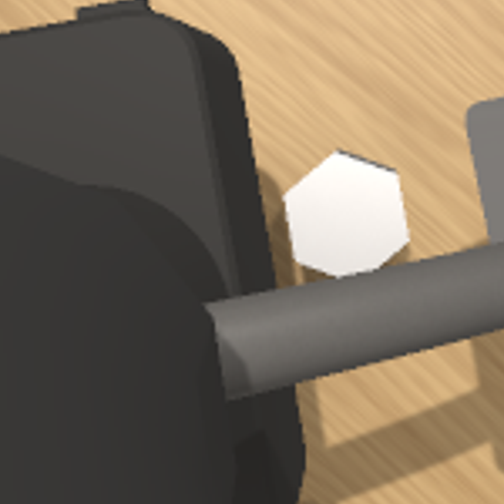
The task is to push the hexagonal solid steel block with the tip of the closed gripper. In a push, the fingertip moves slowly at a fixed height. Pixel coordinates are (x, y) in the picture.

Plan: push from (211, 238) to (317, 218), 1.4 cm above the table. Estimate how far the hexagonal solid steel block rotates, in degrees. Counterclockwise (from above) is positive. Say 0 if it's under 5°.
0
